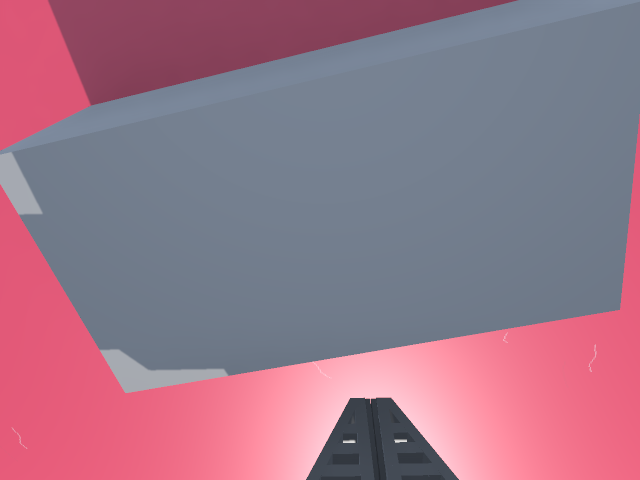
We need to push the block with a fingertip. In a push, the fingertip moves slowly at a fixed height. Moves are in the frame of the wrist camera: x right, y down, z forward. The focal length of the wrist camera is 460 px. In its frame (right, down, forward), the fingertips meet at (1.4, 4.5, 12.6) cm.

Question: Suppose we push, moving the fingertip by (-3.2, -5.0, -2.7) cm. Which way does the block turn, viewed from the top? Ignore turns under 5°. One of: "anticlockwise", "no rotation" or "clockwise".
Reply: clockwise
